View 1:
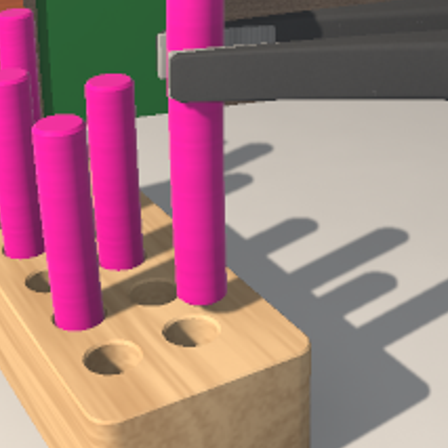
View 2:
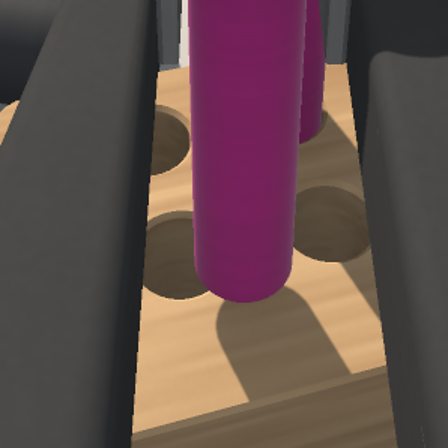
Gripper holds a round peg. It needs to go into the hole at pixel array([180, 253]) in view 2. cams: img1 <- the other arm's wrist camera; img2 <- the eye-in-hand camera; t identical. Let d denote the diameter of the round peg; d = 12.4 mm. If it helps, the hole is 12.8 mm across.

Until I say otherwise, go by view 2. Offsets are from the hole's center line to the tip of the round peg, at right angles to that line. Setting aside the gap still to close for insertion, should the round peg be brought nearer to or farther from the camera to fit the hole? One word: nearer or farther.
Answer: farther

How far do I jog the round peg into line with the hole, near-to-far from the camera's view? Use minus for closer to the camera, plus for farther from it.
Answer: +4.8 mm

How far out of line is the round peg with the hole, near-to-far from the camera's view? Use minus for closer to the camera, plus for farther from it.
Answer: -4.8 mm

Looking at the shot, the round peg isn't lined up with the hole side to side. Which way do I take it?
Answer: Left

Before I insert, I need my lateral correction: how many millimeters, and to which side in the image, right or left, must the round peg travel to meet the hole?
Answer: 8.1 mm, left

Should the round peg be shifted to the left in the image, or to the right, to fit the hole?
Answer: It should be shifted to the left.
